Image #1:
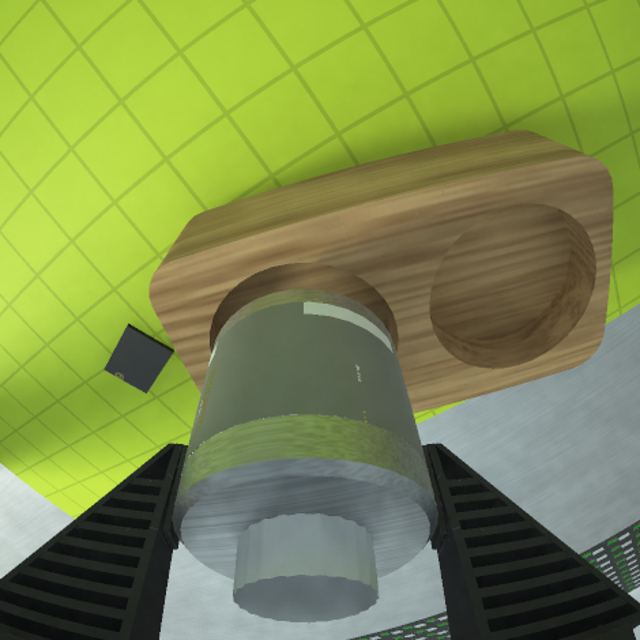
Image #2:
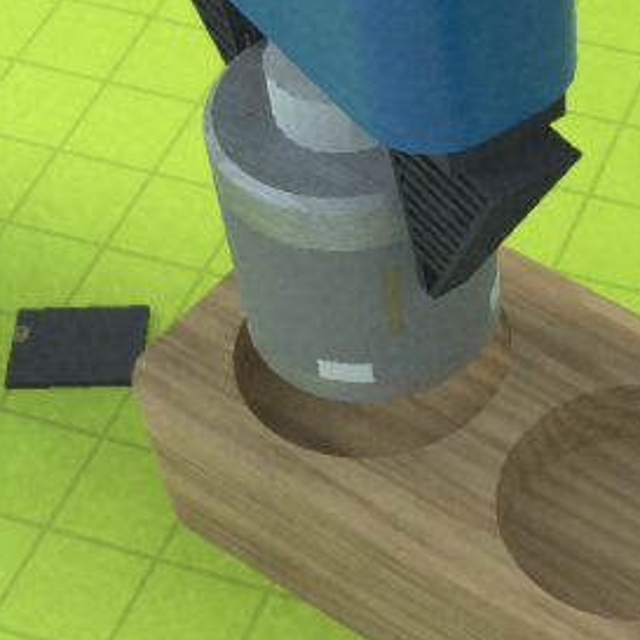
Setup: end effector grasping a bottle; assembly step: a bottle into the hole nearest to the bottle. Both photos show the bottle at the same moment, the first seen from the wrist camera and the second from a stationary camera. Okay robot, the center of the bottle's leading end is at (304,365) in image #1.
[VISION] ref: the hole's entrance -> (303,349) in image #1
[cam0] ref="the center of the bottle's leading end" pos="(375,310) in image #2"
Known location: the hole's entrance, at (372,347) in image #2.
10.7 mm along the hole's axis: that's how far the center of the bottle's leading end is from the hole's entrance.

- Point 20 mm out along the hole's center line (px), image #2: (362,284)
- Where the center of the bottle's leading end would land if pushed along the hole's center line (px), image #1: (304,343)
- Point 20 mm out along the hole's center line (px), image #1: (303,392)
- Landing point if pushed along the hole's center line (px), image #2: (380,343)
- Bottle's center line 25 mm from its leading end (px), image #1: (304,429)
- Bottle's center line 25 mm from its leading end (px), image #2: (362,226)

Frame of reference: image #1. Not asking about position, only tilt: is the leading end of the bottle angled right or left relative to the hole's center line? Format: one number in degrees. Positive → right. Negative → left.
0

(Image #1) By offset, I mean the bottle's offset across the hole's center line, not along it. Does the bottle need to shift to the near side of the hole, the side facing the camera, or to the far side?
far

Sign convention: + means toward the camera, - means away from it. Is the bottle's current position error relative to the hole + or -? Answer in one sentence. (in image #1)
The error is +.
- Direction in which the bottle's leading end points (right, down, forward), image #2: [0.00, 0.58, 0.82]

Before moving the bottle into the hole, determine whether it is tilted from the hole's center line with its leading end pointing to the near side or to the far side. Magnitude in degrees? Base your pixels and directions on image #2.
0°
